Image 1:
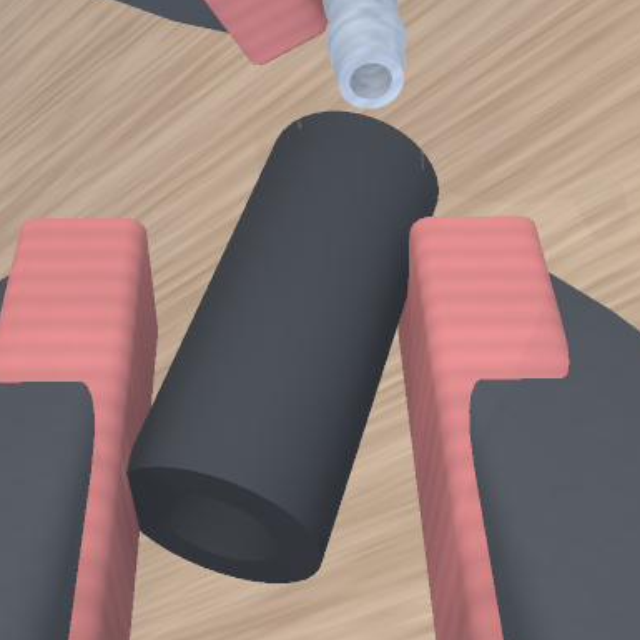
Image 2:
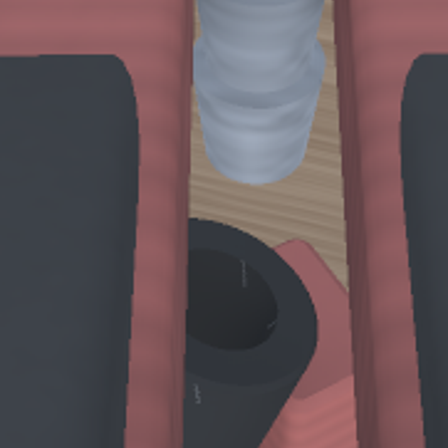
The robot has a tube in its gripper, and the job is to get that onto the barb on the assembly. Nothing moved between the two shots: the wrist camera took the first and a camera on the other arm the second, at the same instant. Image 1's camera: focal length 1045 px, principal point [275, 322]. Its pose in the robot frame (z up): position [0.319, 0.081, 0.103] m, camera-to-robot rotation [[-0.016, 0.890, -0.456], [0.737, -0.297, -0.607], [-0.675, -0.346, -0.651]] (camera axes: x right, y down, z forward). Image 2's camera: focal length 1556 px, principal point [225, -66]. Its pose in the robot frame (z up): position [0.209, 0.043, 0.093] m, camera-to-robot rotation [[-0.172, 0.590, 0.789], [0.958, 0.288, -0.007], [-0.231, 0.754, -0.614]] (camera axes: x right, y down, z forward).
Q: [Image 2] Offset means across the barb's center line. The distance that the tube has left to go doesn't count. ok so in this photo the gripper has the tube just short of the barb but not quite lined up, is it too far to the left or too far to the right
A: too far to the left

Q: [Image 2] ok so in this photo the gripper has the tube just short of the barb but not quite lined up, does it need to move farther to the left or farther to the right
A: farther to the right

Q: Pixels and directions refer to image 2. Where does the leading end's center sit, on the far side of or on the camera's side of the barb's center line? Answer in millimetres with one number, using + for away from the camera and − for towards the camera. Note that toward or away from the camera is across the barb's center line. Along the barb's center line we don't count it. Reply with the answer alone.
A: -0.8

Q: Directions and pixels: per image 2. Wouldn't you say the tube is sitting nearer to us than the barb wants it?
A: Yes

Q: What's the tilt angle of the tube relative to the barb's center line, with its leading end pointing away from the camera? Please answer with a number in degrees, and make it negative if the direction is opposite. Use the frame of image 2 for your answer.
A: +4

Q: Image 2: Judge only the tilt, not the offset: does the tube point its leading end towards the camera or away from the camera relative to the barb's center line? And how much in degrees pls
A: 4° away

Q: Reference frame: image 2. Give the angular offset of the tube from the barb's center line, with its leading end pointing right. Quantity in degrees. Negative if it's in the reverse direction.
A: +19

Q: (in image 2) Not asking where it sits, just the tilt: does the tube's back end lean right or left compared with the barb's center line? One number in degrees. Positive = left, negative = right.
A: +19
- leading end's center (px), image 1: [354, 176]
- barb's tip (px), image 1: [371, 81]
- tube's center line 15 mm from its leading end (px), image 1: [281, 362]
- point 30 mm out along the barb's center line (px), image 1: [414, 422]
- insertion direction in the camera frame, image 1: [-0.01, -0.73, 0.69]
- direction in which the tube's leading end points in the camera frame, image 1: [0.31, -0.76, 0.57]
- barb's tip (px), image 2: [255, 146]
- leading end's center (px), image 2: [219, 298]
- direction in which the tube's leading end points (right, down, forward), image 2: [0.34, -0.76, -0.55]
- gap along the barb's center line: 10.3 mm
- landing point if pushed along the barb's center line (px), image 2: [220, 158]
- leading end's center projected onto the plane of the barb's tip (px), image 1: [345, 83]

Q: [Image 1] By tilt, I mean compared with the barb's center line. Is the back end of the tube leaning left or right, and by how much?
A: Left, 19°
